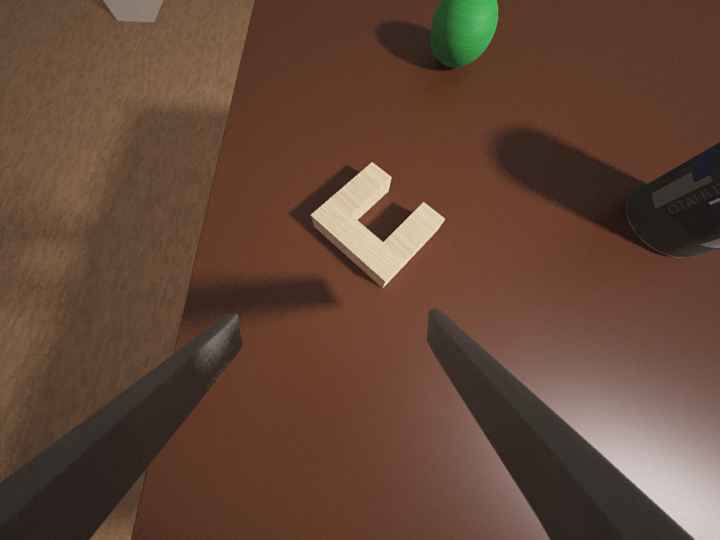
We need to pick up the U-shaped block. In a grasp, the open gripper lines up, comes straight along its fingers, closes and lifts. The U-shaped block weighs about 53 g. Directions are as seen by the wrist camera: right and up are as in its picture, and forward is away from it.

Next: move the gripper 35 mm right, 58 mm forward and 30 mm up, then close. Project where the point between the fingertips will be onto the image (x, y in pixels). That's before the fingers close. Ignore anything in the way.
[385, 274]

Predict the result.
It slips out as the fingers close.

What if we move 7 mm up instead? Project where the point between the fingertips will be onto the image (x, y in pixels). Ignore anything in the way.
[335, 316]

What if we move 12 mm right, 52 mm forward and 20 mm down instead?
[357, 338]

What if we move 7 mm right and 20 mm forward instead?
[348, 320]

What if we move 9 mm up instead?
[335, 311]
